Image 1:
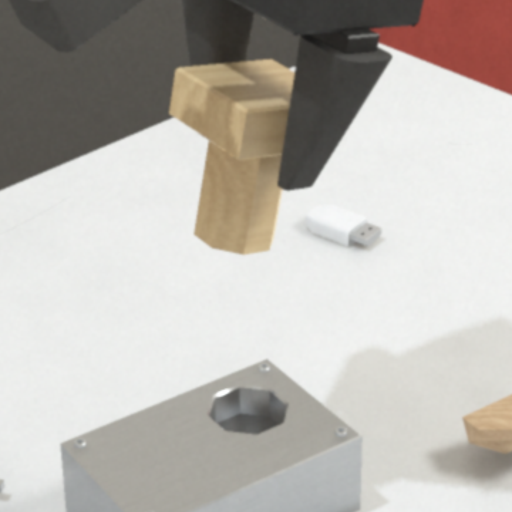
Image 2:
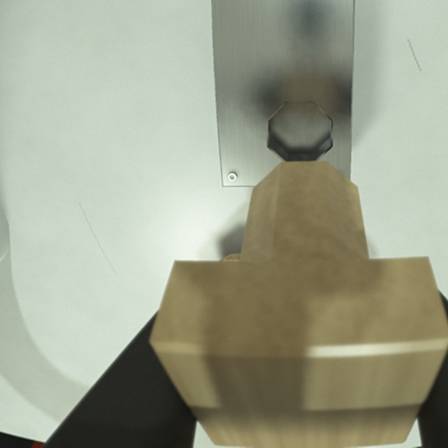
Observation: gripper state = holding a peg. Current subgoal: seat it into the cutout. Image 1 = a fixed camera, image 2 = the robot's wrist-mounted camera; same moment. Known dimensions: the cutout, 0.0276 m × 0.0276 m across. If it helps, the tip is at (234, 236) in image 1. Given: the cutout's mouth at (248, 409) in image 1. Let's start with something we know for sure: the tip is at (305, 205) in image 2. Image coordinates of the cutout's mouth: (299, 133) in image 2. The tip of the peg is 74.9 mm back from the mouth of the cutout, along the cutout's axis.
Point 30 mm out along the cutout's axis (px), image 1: (246, 343)
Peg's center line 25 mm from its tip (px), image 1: (245, 171)
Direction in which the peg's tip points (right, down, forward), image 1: [-0.12, 0.91, 0.40]
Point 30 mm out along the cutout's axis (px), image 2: (297, 157)
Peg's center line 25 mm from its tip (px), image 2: (305, 275)
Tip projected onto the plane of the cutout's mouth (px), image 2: (307, 128)
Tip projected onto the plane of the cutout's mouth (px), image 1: (237, 406)
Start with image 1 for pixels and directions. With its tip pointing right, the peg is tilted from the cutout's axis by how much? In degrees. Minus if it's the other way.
-10
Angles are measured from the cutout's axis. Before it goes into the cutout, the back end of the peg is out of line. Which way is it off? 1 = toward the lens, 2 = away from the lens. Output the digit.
2
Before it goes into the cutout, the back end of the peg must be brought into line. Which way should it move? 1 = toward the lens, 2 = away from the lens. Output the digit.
1
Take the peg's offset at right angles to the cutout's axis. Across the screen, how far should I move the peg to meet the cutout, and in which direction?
3.9 mm to the right
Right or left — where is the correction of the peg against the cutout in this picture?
Right
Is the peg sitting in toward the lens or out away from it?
out
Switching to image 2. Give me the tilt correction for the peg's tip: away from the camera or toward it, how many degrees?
Away from the camera, 12°
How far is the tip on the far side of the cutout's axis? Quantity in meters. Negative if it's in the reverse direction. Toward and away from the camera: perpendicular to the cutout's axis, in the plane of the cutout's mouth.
-0.0027
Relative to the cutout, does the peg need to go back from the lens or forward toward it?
Back from the lens, 2.7 mm.
